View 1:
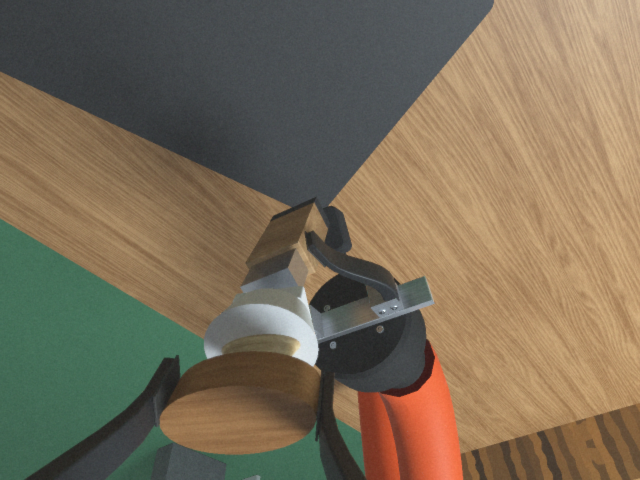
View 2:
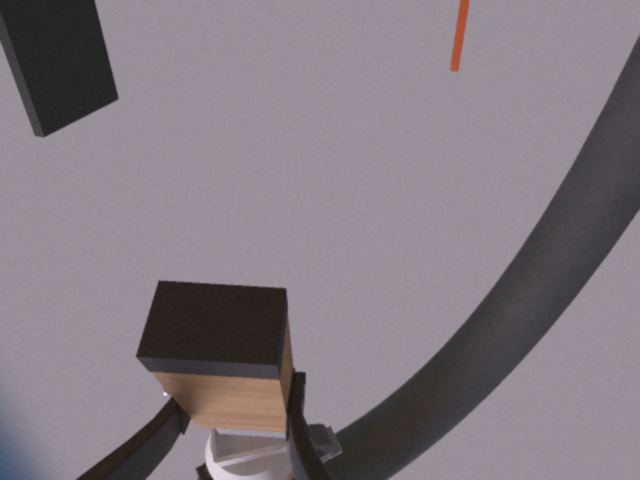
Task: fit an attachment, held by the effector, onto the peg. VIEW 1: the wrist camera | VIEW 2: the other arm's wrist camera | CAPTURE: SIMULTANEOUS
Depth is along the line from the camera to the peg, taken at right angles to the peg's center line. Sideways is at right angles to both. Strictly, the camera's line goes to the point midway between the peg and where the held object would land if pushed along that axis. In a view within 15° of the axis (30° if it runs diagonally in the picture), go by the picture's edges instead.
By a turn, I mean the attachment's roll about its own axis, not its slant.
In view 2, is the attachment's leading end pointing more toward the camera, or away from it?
toward
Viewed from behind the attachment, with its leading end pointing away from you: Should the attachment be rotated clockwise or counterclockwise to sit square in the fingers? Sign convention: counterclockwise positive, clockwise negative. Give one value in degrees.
-14
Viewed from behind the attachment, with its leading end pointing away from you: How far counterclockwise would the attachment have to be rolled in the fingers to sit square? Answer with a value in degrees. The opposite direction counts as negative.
-14
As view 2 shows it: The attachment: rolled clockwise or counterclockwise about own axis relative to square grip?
clockwise
